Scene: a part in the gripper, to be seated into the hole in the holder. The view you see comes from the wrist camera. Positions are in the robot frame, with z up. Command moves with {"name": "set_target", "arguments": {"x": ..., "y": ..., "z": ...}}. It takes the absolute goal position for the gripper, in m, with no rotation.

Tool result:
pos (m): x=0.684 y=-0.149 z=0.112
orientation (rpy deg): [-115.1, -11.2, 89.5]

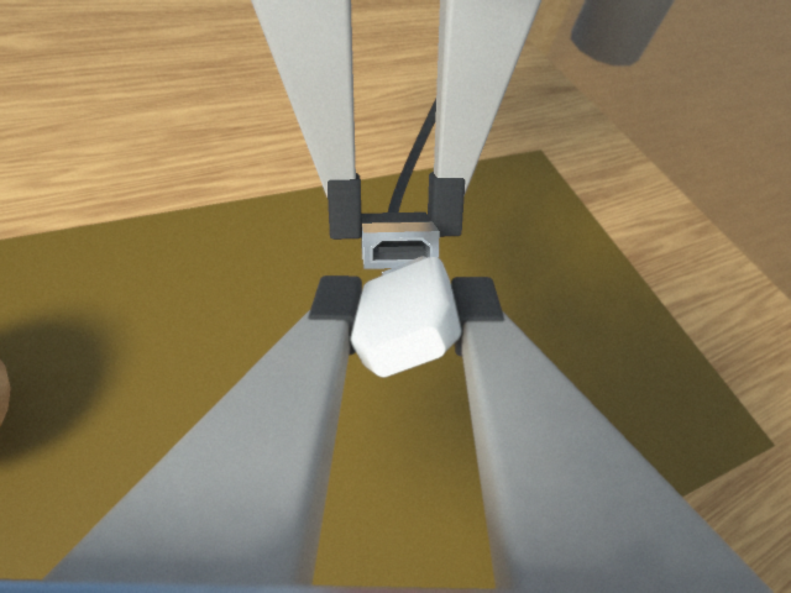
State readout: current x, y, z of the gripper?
x=0.684 y=-0.149 z=0.112
